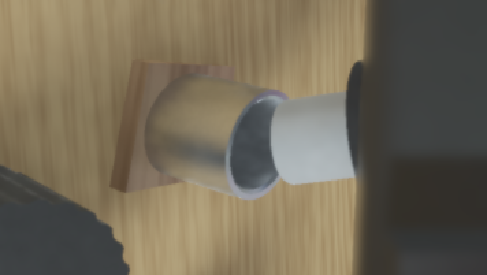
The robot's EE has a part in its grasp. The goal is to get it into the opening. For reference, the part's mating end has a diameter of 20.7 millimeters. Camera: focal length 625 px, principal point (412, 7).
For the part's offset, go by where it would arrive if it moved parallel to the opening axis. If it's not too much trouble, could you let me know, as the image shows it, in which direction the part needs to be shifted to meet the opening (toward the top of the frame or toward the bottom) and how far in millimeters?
Toward the bottom of the frame, 2.0 mm
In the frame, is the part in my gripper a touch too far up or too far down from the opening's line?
up
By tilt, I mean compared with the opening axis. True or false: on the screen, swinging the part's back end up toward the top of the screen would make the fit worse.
True
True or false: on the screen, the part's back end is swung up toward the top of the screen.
True
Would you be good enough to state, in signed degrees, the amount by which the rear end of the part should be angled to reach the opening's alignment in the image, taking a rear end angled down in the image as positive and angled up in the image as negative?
+20°
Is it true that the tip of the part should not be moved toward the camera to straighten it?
Yes
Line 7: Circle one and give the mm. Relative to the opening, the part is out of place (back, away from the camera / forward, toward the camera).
Back, away from the camera, 1.6 mm
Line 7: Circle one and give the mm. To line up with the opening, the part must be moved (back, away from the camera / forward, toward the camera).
Forward, toward the camera, 1.6 mm
